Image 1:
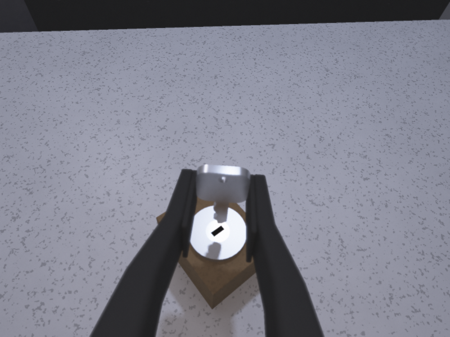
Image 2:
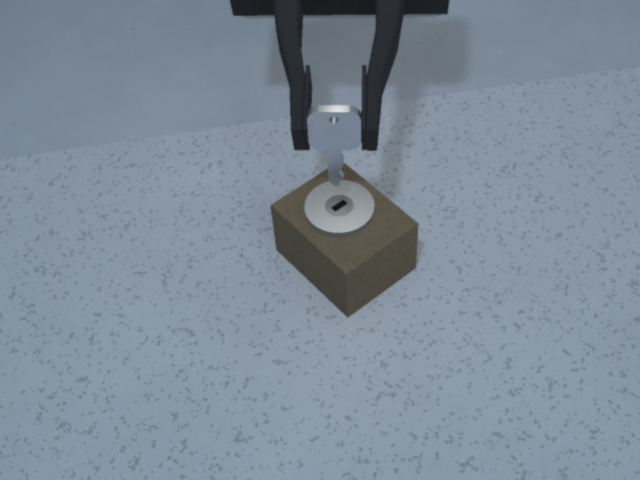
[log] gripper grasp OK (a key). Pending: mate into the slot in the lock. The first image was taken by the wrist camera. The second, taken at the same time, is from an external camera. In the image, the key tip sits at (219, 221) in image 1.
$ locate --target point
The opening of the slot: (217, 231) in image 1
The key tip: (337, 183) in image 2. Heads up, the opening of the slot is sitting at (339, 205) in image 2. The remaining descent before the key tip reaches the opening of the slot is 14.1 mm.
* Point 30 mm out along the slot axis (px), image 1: (219, 204)
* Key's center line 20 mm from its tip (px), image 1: (221, 201)
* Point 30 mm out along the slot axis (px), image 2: (337, 159)
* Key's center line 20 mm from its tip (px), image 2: (335, 151)
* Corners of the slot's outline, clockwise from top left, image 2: (330, 207), (343, 199), (348, 203), (335, 211)
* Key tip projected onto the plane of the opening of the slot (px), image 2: (338, 204)
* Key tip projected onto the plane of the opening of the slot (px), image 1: (218, 232)

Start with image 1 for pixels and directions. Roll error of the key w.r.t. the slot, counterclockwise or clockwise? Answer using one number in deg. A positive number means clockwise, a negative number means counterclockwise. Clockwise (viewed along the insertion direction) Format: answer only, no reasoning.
42

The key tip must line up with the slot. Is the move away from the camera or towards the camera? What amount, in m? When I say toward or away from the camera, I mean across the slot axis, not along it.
0.0008 m away
